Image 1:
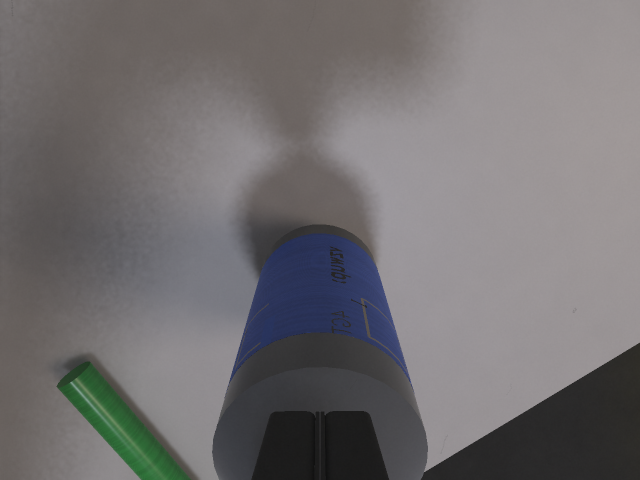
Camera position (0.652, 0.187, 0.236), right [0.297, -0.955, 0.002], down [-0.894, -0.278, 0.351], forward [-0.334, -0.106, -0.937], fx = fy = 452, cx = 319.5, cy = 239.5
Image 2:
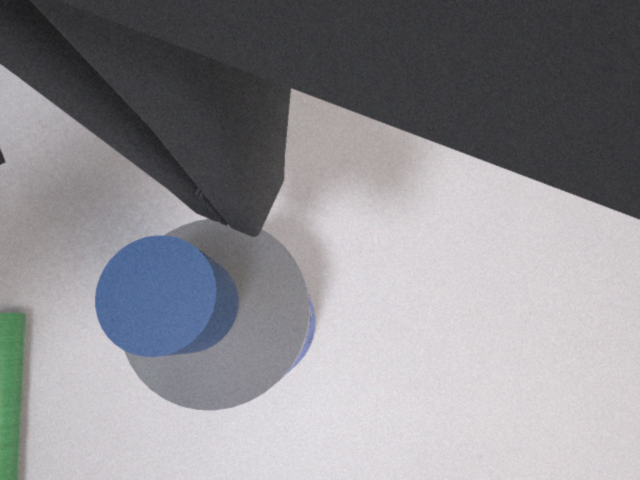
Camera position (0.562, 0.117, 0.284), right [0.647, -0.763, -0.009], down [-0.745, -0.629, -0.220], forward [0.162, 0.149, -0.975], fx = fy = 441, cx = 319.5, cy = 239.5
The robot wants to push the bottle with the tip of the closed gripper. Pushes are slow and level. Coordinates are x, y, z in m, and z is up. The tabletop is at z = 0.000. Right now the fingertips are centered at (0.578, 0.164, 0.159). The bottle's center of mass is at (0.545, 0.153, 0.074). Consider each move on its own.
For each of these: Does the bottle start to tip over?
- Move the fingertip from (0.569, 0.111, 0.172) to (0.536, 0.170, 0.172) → Yes.
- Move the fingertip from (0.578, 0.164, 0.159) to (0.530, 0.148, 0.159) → Yes.
